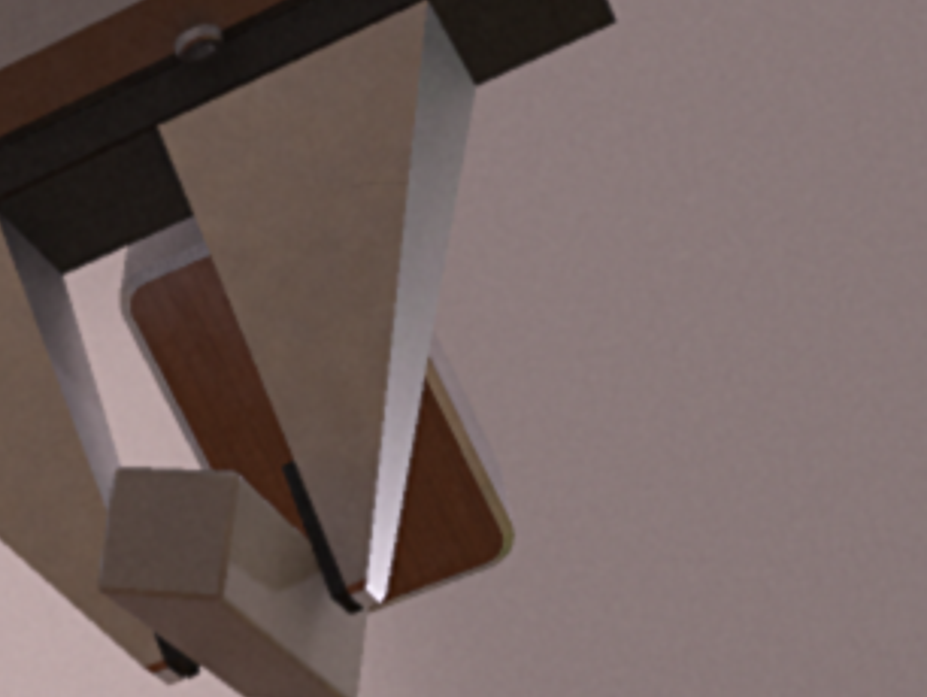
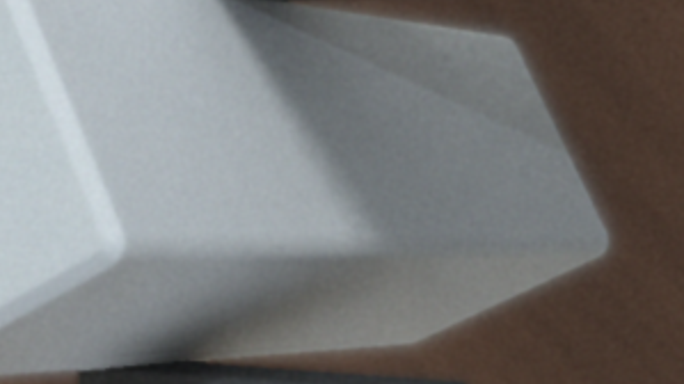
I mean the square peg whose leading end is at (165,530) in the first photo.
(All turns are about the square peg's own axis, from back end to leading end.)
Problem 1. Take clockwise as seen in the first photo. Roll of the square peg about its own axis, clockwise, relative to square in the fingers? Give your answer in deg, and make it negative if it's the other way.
27
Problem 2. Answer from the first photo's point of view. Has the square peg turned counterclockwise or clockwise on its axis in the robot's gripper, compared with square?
clockwise
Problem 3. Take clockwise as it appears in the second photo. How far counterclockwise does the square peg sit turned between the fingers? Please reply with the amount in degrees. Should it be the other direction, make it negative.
27
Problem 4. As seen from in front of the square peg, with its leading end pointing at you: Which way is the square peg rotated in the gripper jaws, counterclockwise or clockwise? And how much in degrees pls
clockwise, 27°
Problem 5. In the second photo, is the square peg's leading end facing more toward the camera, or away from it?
away
